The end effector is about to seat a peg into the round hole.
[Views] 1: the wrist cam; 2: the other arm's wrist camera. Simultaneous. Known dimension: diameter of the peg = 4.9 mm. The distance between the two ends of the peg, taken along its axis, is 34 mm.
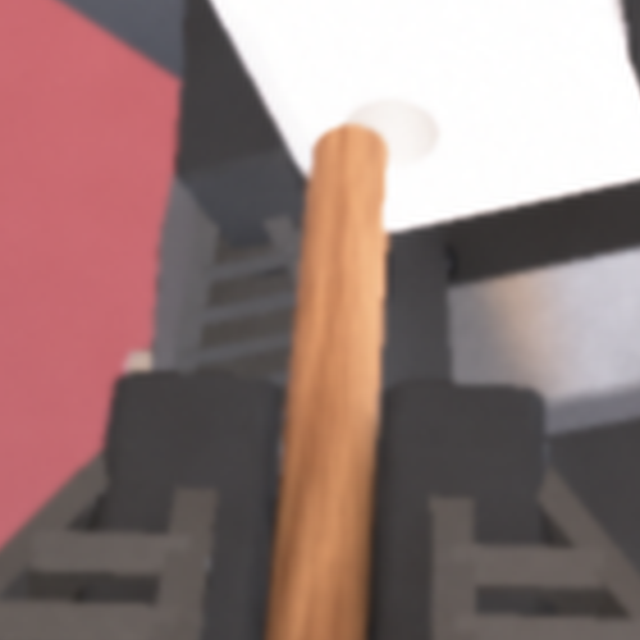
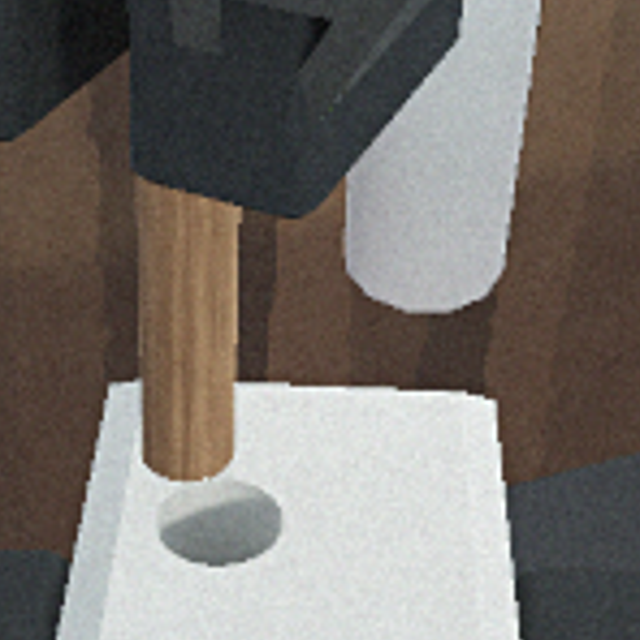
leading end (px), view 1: [350, 150]
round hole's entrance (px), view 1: [390, 133]
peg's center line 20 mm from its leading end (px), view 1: [330, 424]
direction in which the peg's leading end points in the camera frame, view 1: [-0.01, -0.62, 0.78]
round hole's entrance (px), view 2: [219, 521]
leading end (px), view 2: [188, 451]
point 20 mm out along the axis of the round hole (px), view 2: [225, 195]
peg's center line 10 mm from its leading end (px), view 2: [188, 294]
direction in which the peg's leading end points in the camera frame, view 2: [-0.06, 0.87, 0.48]
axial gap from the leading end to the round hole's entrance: 2.9 mm
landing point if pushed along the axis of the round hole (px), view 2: [187, 493]
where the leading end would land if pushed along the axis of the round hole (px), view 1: [352, 117]
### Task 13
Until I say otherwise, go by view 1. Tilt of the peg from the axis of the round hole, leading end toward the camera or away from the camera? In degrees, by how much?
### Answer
0 deg
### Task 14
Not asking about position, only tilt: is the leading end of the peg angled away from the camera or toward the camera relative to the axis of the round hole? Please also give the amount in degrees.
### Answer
0 deg
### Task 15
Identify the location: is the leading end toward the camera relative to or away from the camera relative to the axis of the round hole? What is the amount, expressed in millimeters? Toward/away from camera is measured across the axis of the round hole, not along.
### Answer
1.3 mm toward
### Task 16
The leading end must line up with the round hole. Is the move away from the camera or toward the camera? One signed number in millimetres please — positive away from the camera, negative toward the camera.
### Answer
1.3
